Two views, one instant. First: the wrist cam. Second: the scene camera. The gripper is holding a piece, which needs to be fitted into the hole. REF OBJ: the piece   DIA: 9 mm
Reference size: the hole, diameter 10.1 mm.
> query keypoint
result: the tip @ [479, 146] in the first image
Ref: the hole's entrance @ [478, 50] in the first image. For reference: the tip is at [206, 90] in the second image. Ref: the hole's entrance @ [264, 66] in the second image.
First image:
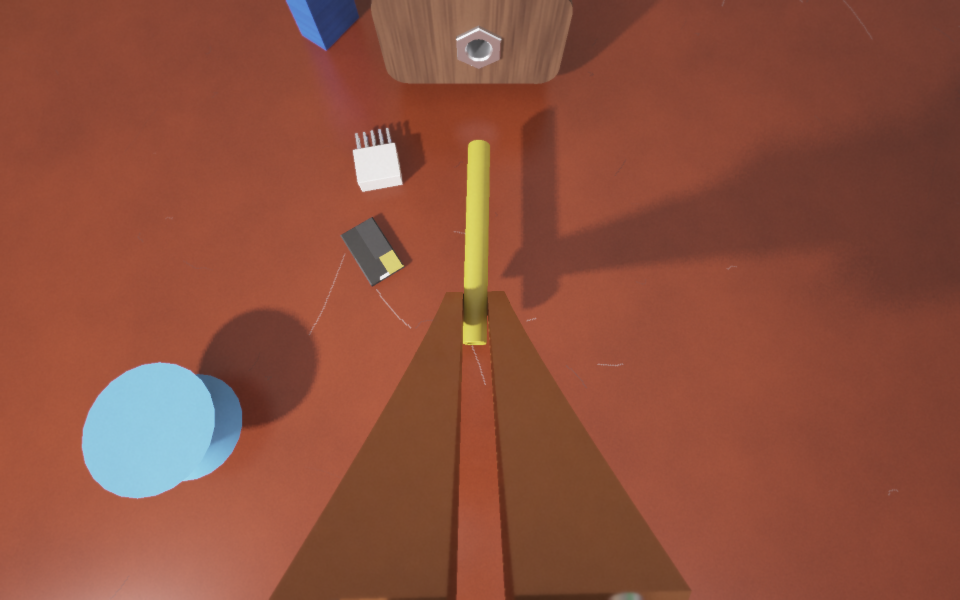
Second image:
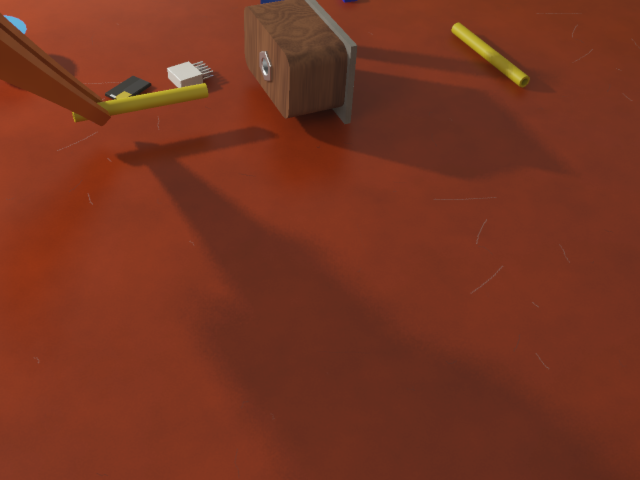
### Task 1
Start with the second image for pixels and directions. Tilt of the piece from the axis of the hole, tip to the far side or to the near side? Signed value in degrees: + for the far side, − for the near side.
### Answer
-1

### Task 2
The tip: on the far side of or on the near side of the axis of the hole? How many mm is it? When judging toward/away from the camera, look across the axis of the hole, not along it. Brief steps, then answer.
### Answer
The second image: tip at [206, 90], hole at [264, 66]
The first image: tip at [479, 146], hole at [478, 50]
Let g be the gap along the axis, d the offset away from the second image's camera, and s the offset downward in the second image
s ≈ 7.5 mm
In the second image it looks 38.8 mm out along the axis: 0.95 g + 0.32 d = 38.8
In the first image it looks 0.1 mm across the axis (right is positive): -0.84 d + 0.55 s = 0.1
Solving: g = 39.2 mm, d = 4.8 mm
Answer: 4.8 mm to the far side

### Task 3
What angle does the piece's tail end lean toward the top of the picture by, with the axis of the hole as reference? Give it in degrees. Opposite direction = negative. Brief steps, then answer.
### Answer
Tip at [206, 90]
50 mm back along its center line: [126, 105]
If it were straight, that would be at [127, 106]
The difference has a component of 0.9 px toward the top of the picture
At about 1.69 px/mm, that's 0.9 / 1.69 = 0.5 mm
Its tail end leans asin(0.5 / 50) = 1° that way, so its tip points toward the bottom of the picture
Answer: 1
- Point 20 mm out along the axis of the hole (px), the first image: [478, 91]
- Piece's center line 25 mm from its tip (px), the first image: [477, 201]
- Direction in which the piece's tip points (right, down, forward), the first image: [0.02, -0.97, 0.25]
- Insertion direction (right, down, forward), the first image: [0.00, -0.97, 0.25]
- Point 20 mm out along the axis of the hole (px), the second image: [234, 72]
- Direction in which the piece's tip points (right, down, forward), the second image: [0.92, -0.24, 0.32]
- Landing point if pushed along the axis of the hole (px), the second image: [264, 78]
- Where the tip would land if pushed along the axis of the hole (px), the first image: [479, 66]
